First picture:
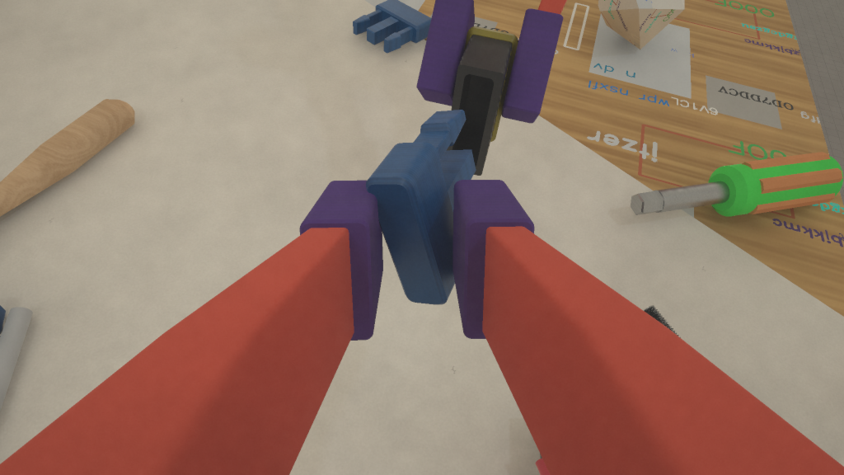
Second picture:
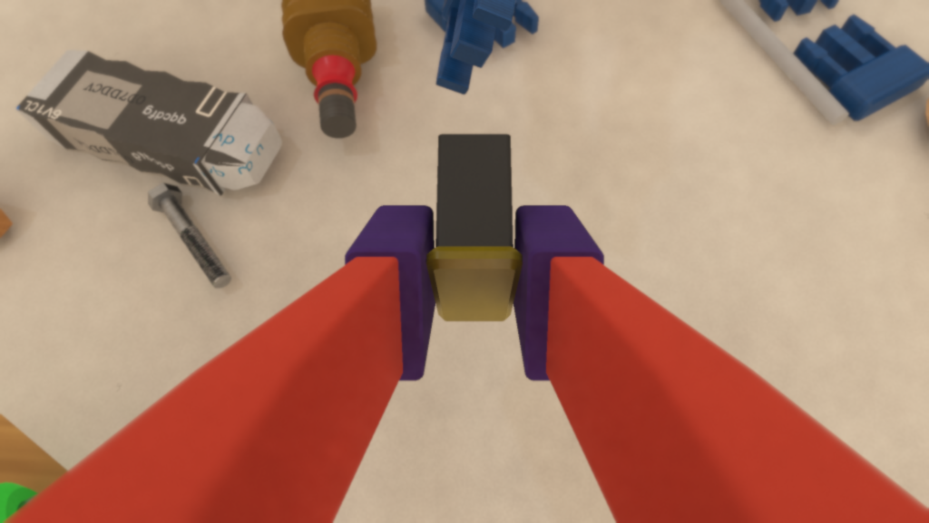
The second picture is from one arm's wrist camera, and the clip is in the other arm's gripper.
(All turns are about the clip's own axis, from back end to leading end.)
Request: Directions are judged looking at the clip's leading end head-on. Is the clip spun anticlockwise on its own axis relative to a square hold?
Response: No
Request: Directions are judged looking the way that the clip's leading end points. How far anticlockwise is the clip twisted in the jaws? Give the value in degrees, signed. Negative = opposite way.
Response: 15
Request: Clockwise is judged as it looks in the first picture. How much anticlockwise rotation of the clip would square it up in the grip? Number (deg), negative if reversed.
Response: -15
